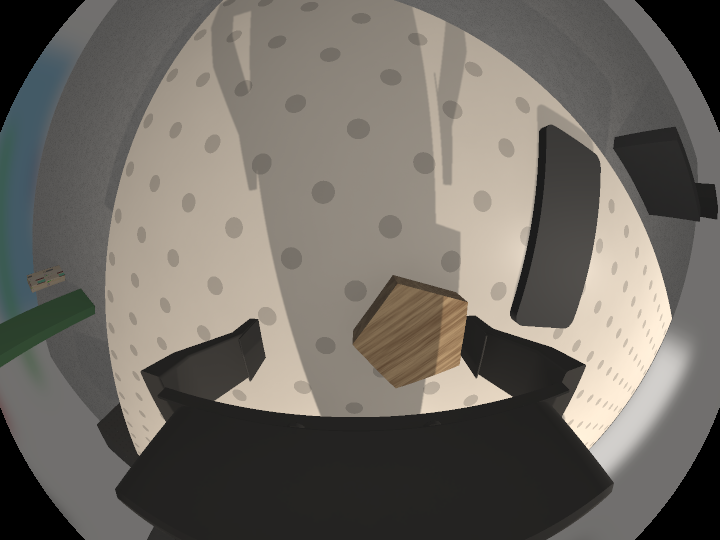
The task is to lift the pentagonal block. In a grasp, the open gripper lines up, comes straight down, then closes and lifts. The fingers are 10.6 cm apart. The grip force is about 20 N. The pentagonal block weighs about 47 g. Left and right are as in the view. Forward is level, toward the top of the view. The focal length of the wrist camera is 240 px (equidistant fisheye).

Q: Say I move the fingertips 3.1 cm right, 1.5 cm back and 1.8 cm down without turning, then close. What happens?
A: The fingers miss it, and close on air.

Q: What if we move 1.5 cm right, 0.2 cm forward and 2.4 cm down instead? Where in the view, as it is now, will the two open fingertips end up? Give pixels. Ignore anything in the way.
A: (299, 319) and (471, 314)
